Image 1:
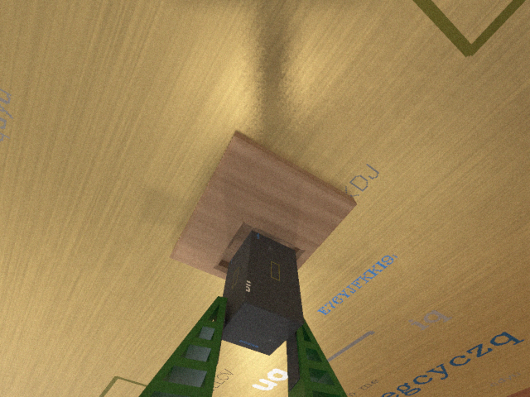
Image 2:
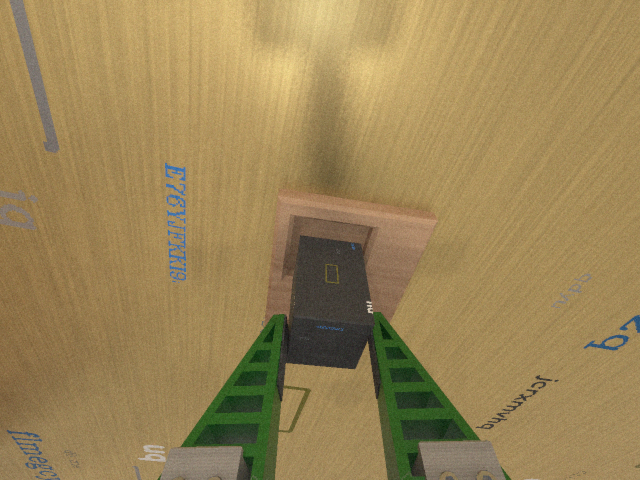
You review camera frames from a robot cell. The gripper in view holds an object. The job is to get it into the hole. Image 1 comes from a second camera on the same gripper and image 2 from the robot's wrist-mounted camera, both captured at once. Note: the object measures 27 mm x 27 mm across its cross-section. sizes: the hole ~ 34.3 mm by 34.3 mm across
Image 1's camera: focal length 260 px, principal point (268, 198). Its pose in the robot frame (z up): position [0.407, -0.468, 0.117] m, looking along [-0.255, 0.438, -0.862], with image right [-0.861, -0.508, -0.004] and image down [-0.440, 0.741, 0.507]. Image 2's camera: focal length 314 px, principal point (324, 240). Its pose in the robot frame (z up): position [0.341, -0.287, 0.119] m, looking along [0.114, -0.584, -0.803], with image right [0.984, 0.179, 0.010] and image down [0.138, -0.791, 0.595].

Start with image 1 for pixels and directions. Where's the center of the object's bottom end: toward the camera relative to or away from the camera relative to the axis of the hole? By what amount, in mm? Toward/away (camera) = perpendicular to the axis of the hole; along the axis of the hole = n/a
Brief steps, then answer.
Image 1: tip at (261, 256), hole at (258, 259)
Image 2: tip at (325, 261), hole at (327, 255)
Let g be the gap along the axis, d the offset away from image 1's camera, and s the offset to the right in image 1
s ≈ 1.8 mm
In image 1 it looks -2.0 mm out along the axis: 0.69 g + 0.72 d - 0.01 s = -2.0
In image 2 it looks 2.7 mm out along the axis: 0.63 g - 0.74 d + 0.21 s = 2.7
Solving: g = 0.2 mm, d = -3.0 mm
Answer: Toward, 3.0 mm

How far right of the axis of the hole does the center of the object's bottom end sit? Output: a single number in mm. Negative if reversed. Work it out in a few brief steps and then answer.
Tip at (261, 256), hole at (258, 259)
Gap along the axis ≈ 0.2 mm
Pushed straight in, it lands at (261, 255)
Its miss has a component of 3.2 px right
Scale that way ≈ 1.78 px/mm
Offset = 3.2 / 1.78 = 1.8 mm
Answer: 1.8

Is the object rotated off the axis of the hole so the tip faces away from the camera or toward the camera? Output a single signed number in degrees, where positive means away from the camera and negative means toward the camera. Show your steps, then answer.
If it were straight, the object would be seen about 43° from end-on
It's seen about 43° from end-on
Its rear end leans 43 - 43 = 0°
Answer: 0

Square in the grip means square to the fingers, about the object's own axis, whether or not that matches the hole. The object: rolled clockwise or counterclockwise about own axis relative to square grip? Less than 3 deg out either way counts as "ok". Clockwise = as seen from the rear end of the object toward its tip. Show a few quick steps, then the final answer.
Across its tip, its midline runs from (240, 246) to (281, 264)
Square in the fingers, that would run from (239, 250) to (283, 261)
So it's rolled about 12° clockwise
Answer: Clockwise

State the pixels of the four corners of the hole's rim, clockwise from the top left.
(245, 225), (300, 251), (268, 288), (217, 267)

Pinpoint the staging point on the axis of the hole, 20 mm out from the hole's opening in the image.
(256, 287)

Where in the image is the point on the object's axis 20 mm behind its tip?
(260, 284)

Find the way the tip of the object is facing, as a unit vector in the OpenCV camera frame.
[0.00, -0.50, 0.86]

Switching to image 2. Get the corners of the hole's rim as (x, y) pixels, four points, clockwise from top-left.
(294, 219), (373, 230), (354, 286), (285, 278)

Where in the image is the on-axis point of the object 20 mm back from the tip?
(326, 293)

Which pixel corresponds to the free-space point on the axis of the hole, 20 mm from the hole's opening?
(328, 287)

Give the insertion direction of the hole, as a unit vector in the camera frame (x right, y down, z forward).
[-0.01, -0.60, 0.80]

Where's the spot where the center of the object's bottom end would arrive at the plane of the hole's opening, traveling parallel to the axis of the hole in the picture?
(325, 261)
